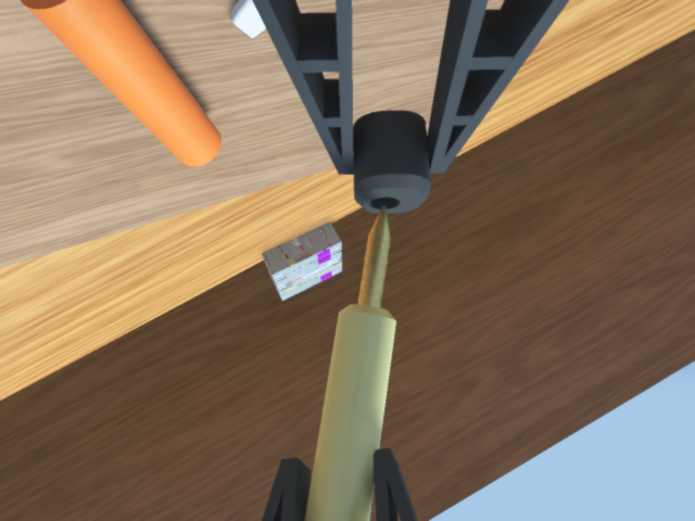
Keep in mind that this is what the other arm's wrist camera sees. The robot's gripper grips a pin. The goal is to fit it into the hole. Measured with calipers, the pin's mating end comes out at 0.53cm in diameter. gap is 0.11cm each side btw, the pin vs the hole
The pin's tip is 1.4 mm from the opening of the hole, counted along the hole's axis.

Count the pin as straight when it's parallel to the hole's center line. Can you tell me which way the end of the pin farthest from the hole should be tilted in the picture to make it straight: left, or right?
Right

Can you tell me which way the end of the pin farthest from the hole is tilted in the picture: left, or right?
Left

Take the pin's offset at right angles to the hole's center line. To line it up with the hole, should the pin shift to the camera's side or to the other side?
the other side

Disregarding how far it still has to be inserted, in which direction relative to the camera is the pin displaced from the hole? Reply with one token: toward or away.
toward

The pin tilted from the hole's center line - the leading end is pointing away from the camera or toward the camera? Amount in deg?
toward, 1 degree

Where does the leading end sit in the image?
(384, 206)

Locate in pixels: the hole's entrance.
(384, 203)

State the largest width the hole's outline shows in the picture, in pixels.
30 px

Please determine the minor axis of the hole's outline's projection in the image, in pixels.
12 px

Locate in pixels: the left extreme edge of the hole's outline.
(369, 204)

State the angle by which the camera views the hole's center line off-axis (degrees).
66 degrees

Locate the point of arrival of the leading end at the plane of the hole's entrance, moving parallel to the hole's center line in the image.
(383, 201)
